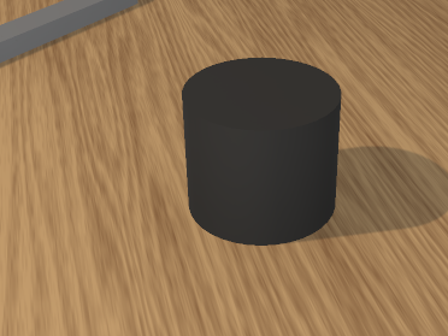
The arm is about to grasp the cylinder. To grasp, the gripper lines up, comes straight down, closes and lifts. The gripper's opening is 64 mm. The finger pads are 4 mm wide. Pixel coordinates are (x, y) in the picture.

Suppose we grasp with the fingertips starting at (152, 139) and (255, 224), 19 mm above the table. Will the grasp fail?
Yes.
